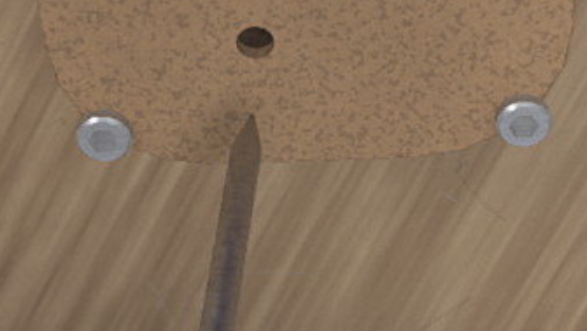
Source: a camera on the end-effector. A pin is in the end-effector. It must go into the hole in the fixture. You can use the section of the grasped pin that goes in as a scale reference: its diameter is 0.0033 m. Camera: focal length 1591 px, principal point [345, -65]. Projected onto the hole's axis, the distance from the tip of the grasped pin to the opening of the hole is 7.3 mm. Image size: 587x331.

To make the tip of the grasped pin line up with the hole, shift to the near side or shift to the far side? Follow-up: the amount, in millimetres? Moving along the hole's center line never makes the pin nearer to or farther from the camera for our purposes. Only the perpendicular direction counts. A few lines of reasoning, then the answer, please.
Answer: Tip at [252, 115], hole at [255, 42]
Gap along the axis ≈ 7.3 mm
Pushed straight in, it lands at [254, 75]
Its miss has a component of 32.4 px to the far side
Scale that way ≈ 7.56 px/mm
Offset = 32.4 / 7.56 = 4.3 mm
Answer: near side, 4.3 mm
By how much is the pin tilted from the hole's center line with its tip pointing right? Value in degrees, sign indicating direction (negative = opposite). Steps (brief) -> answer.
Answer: Tip at [252, 115]
20 mm back along its center line: [227, 267]
If it were straight, that would be at [244, 240]
The difference has a component of 15.9 px left
At about 10.46 px/mm, that's 15.9 / 10.46 = 1.5 mm
Its tail end leans asin(1.5 / 20) = 4° that way, so its tip points right
Answer: +4
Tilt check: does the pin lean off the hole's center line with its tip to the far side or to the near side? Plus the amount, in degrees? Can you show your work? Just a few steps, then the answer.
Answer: Tip at [252, 115]
20 mm back along its center line: [227, 267]
If it were straight, that would be at [244, 240]
The difference has a component of 30.8 px to the far side
At about 7.99 px/mm, that's 30.8 / 7.99 = 3.9 mm
Its tail end leans asin(3.9 / 20) = 11° that way, so its tip points to the near side
Answer: near side, 11°
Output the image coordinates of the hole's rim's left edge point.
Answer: [236, 41]
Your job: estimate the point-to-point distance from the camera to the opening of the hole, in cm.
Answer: 17.3 cm
